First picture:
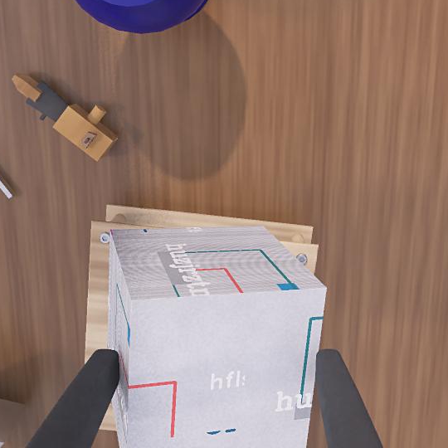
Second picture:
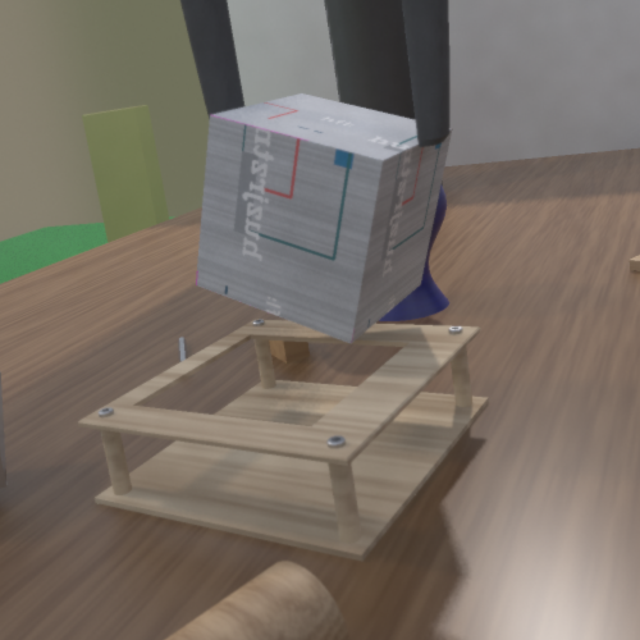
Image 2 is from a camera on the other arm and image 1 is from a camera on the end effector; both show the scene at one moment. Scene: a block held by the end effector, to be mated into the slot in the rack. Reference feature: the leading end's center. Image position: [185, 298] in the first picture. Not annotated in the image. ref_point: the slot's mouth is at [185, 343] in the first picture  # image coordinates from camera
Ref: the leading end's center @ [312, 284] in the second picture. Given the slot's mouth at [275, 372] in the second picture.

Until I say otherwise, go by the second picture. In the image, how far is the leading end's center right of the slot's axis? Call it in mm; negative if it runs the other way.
14.7
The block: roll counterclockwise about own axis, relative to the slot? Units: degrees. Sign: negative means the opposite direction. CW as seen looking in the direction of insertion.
2
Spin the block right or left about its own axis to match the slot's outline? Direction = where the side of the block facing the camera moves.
left
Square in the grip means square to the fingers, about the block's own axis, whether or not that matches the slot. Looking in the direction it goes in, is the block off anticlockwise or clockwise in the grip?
clockwise
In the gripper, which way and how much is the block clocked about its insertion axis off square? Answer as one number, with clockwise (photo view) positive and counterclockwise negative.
5°
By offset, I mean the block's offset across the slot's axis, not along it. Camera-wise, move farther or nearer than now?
Nearer
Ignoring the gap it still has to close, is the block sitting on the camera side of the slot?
No
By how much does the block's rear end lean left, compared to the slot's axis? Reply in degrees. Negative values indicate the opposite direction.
-15
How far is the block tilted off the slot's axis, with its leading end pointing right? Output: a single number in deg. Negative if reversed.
-15
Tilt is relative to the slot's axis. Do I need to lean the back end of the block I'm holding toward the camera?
No.
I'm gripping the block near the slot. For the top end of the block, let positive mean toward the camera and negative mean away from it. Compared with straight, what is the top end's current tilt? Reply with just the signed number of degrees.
12
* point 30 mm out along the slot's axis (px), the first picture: [174, 388]
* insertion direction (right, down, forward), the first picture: [0.00, -0.25, 0.97]
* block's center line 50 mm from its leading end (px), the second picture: [336, 122]
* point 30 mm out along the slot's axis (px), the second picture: [258, 269]
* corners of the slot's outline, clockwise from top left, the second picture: [132, 405], [250, 334], [409, 342], [311, 426]
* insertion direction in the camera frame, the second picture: [0.15, 0.97, 0.21]
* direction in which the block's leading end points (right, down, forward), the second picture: [-0.12, 0.92, 0.39]
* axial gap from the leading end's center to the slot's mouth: 17.9 mm
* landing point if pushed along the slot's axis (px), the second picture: [321, 340]
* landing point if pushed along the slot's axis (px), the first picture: [191, 278]
